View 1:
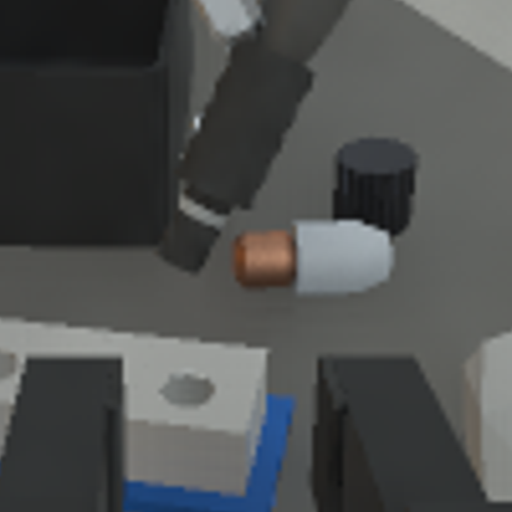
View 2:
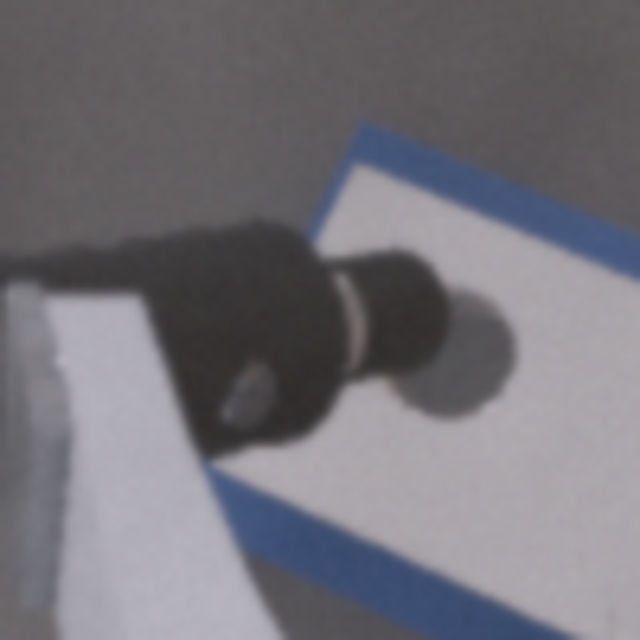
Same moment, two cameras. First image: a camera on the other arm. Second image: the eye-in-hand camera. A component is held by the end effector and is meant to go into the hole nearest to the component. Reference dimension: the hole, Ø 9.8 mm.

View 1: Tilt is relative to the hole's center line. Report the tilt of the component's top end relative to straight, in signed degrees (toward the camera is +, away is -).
-21°
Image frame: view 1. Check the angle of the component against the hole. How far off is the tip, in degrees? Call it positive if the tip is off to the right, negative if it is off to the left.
-26°
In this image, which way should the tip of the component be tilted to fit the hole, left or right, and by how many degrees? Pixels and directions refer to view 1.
Right, 26 degrees
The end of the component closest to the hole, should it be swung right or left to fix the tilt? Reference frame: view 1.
It should be swung right.
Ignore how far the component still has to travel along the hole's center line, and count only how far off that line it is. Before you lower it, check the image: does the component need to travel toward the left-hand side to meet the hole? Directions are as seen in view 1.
No
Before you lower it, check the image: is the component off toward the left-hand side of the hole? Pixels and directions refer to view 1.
Yes
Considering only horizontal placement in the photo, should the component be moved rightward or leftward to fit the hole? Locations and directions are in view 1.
It should be moved rightward.
